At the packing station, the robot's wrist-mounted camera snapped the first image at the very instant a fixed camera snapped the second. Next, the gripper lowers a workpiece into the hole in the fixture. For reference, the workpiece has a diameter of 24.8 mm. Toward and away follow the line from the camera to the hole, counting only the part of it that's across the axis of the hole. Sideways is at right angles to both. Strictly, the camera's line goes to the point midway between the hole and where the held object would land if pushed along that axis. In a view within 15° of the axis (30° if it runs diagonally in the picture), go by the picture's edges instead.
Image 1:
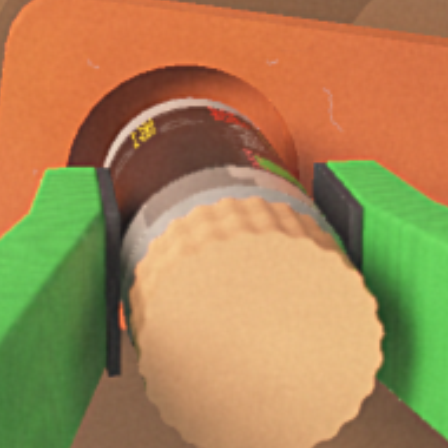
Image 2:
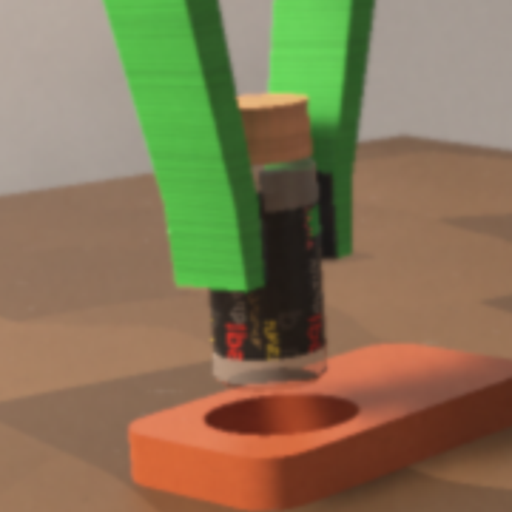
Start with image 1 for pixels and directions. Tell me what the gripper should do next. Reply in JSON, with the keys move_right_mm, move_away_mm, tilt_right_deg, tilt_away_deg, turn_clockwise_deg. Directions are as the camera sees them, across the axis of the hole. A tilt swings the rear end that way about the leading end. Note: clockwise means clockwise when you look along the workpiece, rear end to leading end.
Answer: {"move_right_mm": -0.7, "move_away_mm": 1.8, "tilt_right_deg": 0, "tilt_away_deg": 0, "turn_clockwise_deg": 0}
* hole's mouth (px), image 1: (182, 180)
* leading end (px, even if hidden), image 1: (188, 181)
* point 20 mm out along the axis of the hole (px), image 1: (199, 219)
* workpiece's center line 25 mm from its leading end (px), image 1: (211, 234)
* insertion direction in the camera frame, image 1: [-0.02, -0.22, 0.98]
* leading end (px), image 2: (272, 379)
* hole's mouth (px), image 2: (281, 413)
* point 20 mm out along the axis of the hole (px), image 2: (275, 325)
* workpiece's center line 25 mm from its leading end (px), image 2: (264, 268)
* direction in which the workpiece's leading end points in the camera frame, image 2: [0.07, 0.97, 0.24]
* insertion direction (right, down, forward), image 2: [0.07, 0.97, 0.23]
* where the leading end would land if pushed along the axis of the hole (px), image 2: (274, 413)
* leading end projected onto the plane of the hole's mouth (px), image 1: (182, 167)
